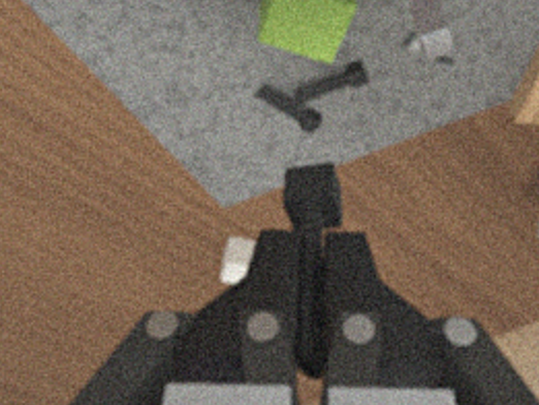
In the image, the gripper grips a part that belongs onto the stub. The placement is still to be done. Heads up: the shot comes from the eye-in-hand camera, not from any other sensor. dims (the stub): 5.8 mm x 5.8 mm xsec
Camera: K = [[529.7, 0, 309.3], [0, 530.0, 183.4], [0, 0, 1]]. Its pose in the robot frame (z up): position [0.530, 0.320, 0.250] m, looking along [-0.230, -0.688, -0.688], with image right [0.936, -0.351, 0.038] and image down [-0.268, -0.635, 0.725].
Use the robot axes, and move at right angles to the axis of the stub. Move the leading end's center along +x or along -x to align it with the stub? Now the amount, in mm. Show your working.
Move right ≈ 29.5 mm, along [0.99, -0.13, 0.00]
Move to the far side ≈ -20.5 mm, along [-0.13, -0.99, 0.00]
x: 29.5 × 0.99 + -20.5 × -0.13 = 31.9 mm
Answer: 31.9 mm +x
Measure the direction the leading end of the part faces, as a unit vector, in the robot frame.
[0.07, 0.01, -1.00]
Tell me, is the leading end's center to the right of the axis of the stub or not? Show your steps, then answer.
Leading end at x=314, y=180, stub at x=437, y=46
Gap along the axis ≈ 9.6 mm
Pushed straight on, it lands at x=312, y=150
Its miss has a component of 141.0 px left
Scale that way ≈ 4.78 px/mm
Offset = 141.0 / 4.78 = 29.5 mm
Answer: no
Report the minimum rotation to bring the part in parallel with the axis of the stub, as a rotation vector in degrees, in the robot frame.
[0, 4, 0]
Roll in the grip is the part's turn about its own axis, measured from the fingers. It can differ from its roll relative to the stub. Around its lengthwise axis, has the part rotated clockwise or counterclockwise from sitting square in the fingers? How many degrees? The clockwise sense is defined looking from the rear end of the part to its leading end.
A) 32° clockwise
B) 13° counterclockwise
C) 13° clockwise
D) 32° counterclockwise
B
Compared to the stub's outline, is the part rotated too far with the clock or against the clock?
with
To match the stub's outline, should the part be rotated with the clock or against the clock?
against
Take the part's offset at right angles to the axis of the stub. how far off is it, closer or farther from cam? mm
farther, 20.5 mm
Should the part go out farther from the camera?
No
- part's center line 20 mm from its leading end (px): x=312, y=258
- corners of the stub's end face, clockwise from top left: x=422, y=40, x=447, y=31, x=451, y=52, x=427, y=59
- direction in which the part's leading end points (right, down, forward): [0.02, -0.75, 0.67]
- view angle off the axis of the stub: 35°
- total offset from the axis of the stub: 35.9 mm
